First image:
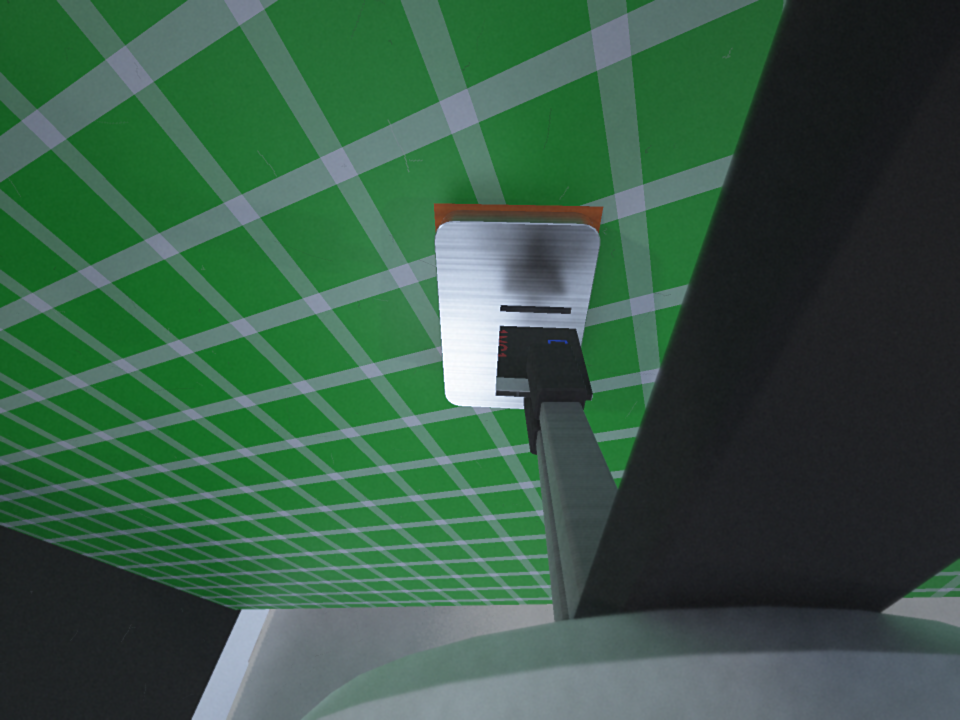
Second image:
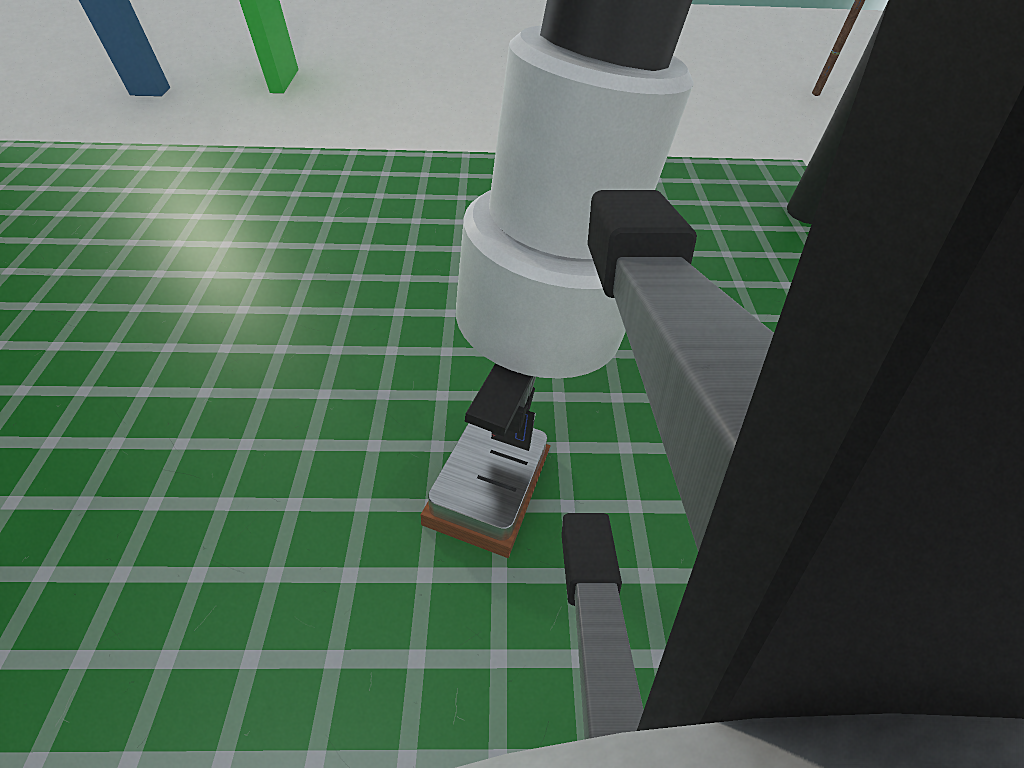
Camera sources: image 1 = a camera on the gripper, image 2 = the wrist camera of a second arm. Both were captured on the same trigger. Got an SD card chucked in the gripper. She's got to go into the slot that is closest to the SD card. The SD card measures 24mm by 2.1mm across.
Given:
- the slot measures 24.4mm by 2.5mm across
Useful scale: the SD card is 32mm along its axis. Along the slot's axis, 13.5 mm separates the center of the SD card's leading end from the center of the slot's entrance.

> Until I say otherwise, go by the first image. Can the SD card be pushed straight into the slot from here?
Yes. It's lined up and straight, so push it straight in.
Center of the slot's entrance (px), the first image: (535, 309)
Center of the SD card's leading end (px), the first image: (537, 329)
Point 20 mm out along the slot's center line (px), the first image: (538, 340)
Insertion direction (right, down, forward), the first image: [0.08, -0.58, 0.81]
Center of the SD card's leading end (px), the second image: (510, 443)
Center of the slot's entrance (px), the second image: (508, 457)
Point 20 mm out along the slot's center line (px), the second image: (511, 436)
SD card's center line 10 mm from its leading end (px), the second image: (511, 433)
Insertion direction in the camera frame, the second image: [-0.08, 0.71, 0.70]
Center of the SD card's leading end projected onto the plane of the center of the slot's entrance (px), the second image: (508, 457)
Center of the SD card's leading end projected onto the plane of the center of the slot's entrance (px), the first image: (535, 309)
